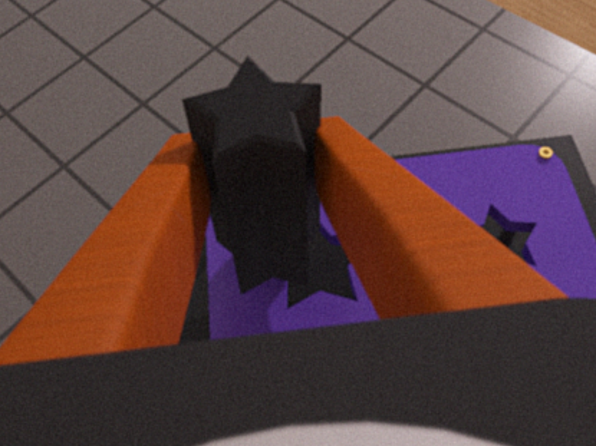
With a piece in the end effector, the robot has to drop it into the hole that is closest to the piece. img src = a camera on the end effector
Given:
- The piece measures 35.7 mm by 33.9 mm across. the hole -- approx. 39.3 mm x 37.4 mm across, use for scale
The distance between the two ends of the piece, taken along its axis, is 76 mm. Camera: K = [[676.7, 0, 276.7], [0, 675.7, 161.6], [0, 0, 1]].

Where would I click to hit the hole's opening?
(315, 260)
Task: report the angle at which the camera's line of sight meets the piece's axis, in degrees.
28.3°
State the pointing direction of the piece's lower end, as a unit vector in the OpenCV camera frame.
[0.05, 0.58, 0.81]
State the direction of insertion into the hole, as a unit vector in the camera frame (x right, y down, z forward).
[0.07, 0.56, 0.82]
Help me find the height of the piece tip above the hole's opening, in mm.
7.7 mm
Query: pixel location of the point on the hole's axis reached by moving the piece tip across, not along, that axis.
(315, 250)
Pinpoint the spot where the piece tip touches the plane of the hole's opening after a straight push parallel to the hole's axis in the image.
(271, 261)
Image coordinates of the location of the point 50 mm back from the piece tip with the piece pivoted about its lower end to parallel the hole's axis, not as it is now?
(255, 170)
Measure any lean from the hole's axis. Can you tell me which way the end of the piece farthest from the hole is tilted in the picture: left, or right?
Right
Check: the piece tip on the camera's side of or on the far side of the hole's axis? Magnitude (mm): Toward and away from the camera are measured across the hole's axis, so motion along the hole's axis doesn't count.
far side, 1.5 mm
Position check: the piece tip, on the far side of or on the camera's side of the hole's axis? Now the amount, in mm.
far side, 1.5 mm
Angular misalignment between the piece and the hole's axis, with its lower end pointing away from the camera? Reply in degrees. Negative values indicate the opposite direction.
-1.3
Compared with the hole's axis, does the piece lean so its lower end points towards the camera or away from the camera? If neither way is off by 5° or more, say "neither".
neither
